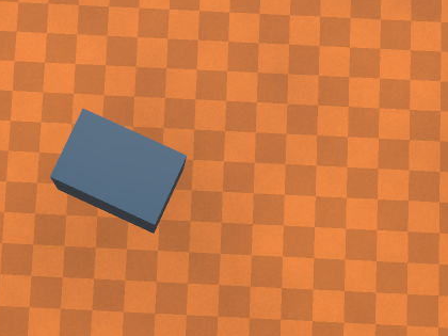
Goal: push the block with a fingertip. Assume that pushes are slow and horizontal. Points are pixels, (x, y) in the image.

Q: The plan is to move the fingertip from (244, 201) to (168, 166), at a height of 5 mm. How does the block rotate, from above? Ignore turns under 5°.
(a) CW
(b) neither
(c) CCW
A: c
